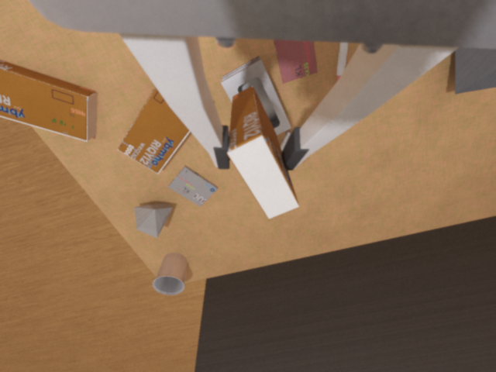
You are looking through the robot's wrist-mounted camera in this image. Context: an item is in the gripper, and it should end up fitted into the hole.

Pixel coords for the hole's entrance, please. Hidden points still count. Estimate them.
[259, 107]
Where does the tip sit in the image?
[255, 116]
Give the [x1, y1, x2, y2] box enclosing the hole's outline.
[235, 75, 281, 135]
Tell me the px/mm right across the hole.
0.9
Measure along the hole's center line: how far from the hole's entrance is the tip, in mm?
Unclear from this far: probably 13 to 43 mm. A closer look would help.
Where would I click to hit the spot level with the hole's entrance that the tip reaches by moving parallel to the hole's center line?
[253, 108]
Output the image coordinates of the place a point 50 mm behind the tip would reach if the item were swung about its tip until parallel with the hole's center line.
[258, 136]
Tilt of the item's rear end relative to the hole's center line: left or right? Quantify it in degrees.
0.0 degrees
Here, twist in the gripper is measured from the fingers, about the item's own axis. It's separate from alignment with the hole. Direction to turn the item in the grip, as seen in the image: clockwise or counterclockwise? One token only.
clockwise
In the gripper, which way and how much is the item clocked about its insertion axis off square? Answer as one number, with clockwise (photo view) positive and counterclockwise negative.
-29.6°
